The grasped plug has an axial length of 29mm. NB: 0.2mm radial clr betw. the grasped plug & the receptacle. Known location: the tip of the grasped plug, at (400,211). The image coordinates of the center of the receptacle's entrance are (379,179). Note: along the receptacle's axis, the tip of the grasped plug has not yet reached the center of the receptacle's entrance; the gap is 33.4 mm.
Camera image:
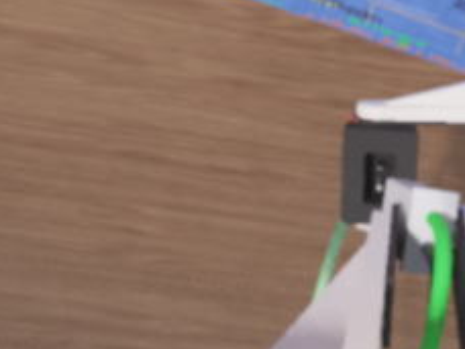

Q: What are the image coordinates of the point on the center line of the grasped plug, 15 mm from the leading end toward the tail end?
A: (414,221)
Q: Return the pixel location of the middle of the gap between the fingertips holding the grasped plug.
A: (425,234)
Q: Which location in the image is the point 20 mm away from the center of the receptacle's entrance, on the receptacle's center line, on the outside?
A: (379,199)
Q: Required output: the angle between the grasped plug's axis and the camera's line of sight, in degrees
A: 14
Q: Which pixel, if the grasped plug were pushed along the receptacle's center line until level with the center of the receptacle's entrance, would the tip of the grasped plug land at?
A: (396,175)
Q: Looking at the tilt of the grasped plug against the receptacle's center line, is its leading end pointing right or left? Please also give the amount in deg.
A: 10° left
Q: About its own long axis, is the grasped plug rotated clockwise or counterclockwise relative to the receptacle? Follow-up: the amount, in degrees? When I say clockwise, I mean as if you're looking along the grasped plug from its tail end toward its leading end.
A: 6° clockwise
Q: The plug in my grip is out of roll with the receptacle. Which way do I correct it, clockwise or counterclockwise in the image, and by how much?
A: Counterclockwise, by 6°.
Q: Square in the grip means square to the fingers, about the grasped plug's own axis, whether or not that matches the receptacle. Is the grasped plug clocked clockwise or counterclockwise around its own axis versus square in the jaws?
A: clockwise
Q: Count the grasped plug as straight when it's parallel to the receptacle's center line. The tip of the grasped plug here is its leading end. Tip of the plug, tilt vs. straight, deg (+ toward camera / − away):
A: -9°
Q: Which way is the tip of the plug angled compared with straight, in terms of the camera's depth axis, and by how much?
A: Away from the camera, 9°
